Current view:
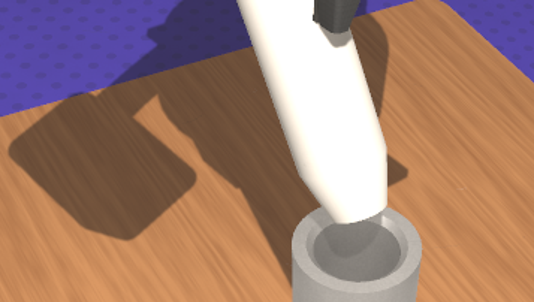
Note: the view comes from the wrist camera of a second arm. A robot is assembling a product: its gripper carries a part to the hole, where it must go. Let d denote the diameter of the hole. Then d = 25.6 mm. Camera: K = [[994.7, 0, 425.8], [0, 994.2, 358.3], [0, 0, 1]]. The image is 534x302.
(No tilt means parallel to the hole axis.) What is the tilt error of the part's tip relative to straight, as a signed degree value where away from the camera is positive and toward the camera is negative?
-23°
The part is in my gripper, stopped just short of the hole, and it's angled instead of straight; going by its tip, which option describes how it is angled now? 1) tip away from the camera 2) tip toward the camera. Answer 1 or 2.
2
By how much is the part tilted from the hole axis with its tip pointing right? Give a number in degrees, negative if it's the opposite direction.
21
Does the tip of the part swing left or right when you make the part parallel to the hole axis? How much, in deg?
Left, 21°
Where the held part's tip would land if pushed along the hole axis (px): (357, 245)
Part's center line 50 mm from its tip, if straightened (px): (368, 57)
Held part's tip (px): (359, 210)
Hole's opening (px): (357, 244)
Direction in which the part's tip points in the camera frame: [0.27, 0.84, 0.46]
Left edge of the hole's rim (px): (313, 242)
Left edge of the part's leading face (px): (331, 218)
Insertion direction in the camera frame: [-0.09, 0.62, 0.78]
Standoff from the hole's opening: 13 mm
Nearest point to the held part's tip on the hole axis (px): (359, 210)
